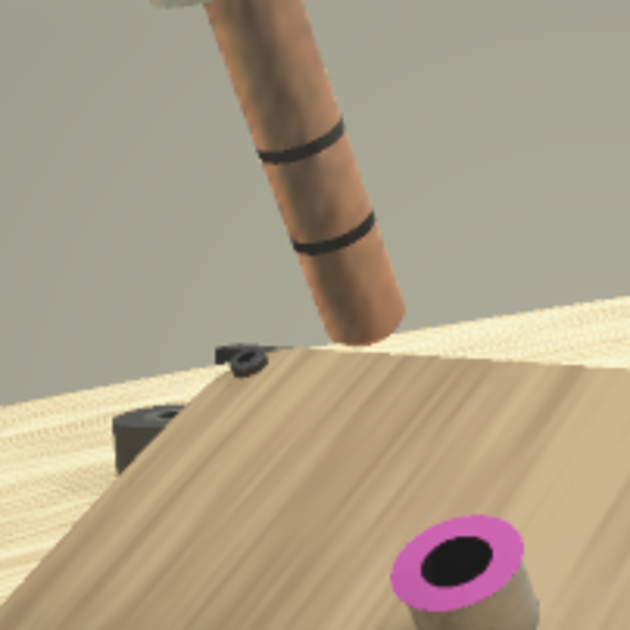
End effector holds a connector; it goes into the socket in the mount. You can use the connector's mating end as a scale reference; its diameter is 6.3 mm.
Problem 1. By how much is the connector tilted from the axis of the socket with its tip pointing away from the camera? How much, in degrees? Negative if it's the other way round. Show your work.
Tip at [370, 330]
20 mm back along its center line: [286, 98]
If it were straight, that would be at [284, 94]
The difference has a component of 3.8 px toward the camera
At about 4.11 px/mm, that's 3.8 / 4.11 = 0.9 mm
Its rear end leans asin(0.9 / 20) = 3° that way, so its tip points away from the camera
Answer: 3
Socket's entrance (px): [456, 561]
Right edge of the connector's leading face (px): [397, 319]
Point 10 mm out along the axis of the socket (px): [422, 473]
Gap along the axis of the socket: 23.9 mm
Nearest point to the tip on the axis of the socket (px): [368, 333]
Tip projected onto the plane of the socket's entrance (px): [457, 558]
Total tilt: 3°
